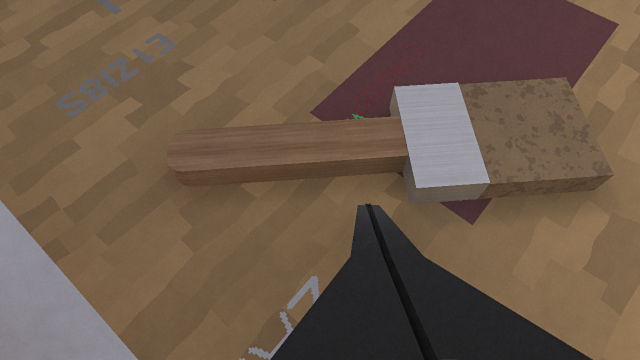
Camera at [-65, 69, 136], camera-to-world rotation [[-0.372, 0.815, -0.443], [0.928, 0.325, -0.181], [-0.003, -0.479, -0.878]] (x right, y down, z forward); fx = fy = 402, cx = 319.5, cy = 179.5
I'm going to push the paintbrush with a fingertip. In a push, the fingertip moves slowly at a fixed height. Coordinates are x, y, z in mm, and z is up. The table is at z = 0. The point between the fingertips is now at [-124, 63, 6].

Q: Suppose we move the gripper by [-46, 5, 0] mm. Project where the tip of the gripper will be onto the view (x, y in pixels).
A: [416, 120]

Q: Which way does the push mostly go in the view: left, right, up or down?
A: up

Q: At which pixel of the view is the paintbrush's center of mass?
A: [416, 142]

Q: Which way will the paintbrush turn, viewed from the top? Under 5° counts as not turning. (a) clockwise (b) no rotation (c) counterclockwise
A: a

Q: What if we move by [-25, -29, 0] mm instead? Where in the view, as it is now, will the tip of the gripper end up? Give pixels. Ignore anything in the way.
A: [318, 134]

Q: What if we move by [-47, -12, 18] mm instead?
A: [382, 76]
